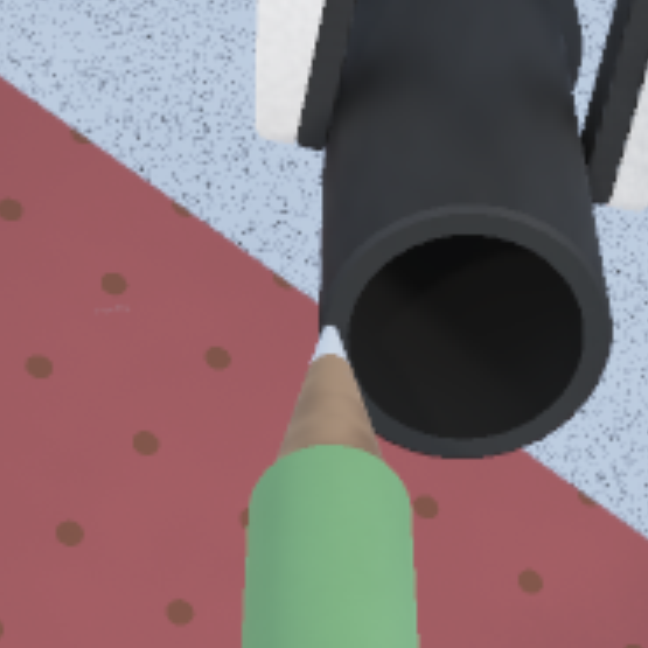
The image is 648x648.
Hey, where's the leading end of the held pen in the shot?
(329, 332)
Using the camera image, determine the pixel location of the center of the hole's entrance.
(465, 339)
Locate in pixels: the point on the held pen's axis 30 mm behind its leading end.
(330, 600)
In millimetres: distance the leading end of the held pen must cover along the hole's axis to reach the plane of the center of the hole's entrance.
2 mm
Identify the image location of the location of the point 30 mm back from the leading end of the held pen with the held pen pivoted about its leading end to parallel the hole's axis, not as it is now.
(324, 622)
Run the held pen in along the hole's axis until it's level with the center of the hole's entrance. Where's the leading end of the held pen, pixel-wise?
(330, 314)
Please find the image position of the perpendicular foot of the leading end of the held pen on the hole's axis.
(467, 357)
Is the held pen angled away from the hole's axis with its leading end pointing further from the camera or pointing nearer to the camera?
Further
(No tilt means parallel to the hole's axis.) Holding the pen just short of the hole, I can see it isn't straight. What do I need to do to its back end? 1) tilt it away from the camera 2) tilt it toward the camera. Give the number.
1
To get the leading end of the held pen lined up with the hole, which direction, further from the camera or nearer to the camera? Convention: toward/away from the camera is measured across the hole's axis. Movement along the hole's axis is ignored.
Further
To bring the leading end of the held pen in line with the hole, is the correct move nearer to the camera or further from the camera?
Further
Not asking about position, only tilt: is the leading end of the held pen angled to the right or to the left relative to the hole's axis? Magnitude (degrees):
Left, 0.7°
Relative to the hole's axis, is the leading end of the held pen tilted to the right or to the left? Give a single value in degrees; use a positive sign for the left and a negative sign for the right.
0.7
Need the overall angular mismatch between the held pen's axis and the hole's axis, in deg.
2.8°
